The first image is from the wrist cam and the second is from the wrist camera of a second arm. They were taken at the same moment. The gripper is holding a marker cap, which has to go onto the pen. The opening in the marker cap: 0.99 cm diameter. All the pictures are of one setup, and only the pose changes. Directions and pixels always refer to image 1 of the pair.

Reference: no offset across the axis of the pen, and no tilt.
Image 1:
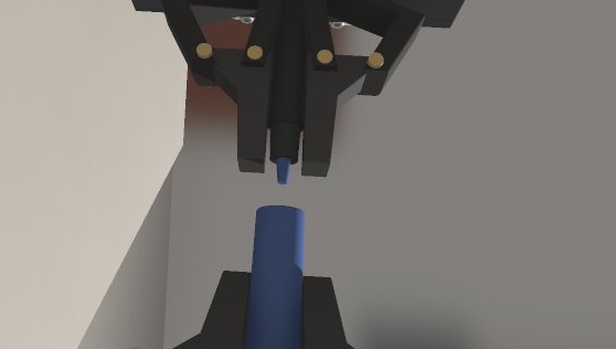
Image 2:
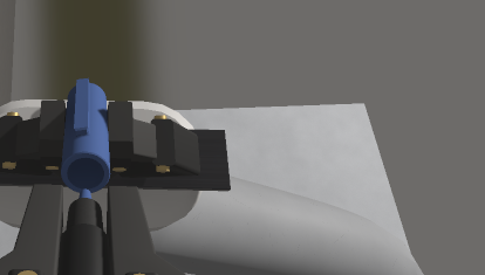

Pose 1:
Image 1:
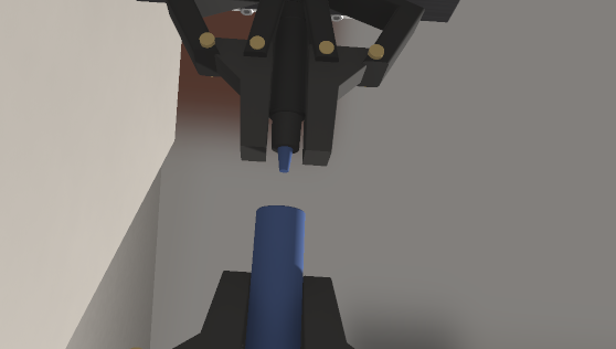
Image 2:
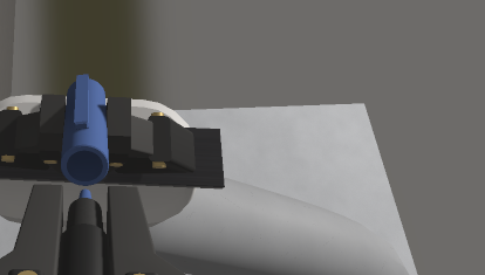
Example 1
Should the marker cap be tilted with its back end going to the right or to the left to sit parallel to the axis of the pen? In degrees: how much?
0°
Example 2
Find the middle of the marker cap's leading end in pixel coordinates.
(280, 211)
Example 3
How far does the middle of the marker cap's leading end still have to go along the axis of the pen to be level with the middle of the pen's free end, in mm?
11 mm

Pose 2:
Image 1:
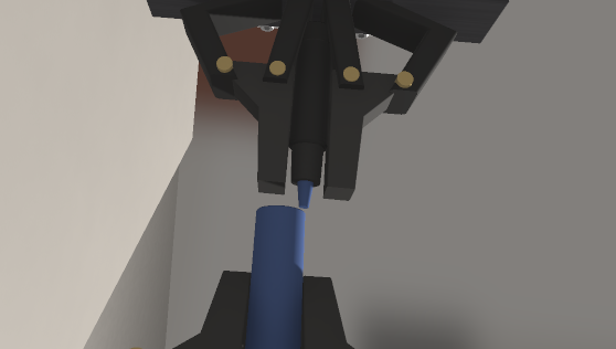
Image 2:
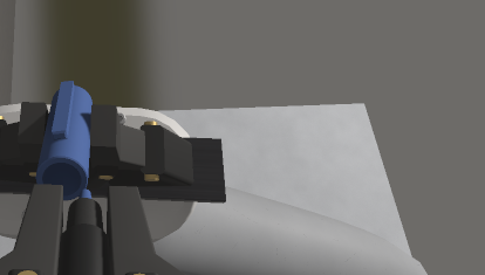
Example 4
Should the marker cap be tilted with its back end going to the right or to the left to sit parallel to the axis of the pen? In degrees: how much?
2° left
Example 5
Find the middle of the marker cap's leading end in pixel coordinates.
(280, 211)
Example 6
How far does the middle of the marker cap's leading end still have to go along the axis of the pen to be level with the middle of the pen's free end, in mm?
1 mm

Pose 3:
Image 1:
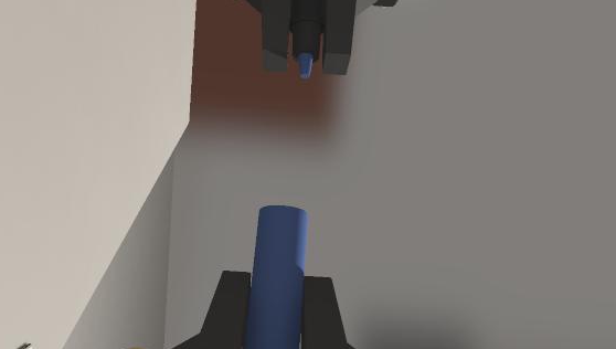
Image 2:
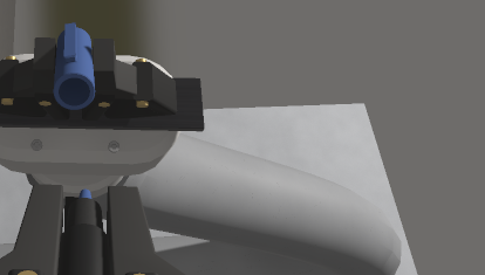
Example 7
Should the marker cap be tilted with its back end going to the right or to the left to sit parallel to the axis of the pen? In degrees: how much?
2° right
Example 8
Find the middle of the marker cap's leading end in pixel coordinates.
(283, 211)
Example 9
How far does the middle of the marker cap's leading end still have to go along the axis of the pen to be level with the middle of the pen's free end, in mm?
38 mm

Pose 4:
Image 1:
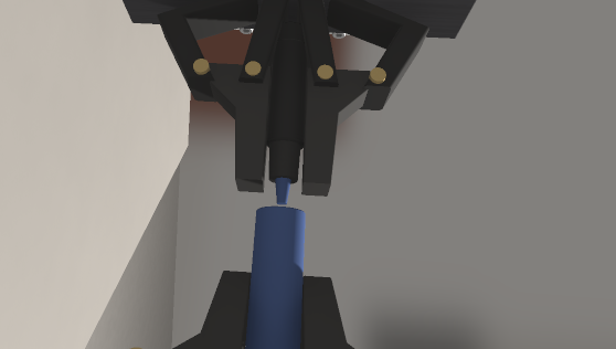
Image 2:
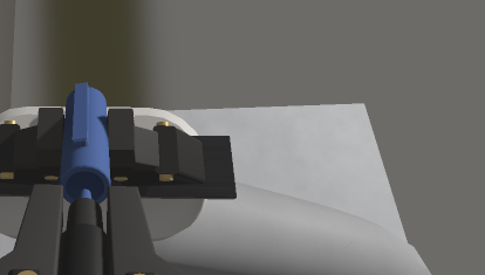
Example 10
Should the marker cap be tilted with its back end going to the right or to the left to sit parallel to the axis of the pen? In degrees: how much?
0°
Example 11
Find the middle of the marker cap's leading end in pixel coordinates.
(280, 211)
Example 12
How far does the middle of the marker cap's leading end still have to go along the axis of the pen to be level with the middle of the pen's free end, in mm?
2 mm
